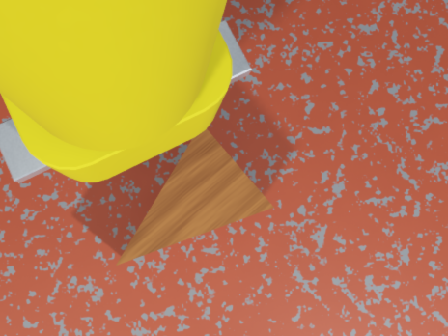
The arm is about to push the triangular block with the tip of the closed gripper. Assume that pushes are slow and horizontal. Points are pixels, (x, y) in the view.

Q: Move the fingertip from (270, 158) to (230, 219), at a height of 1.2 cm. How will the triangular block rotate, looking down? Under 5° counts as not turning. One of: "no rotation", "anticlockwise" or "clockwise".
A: clockwise
